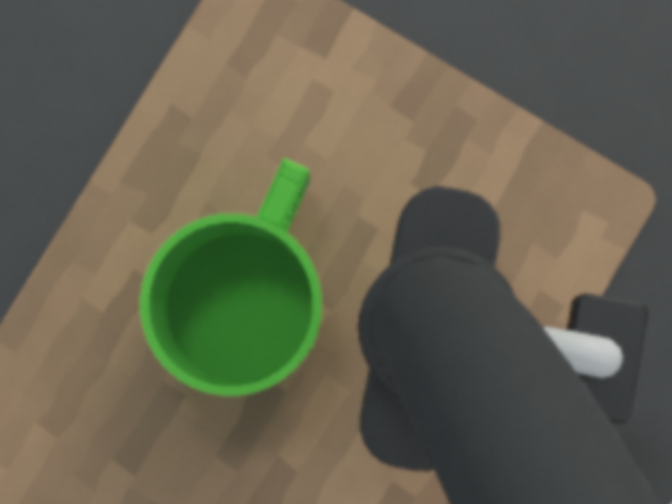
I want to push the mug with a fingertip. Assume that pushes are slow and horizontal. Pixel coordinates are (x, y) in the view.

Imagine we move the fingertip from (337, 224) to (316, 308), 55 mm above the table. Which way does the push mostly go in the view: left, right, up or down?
down

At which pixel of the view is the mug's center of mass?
(242, 293)

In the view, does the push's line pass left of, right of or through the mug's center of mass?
Right of it

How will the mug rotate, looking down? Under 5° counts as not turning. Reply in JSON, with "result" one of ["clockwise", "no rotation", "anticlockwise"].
{"result": "clockwise"}
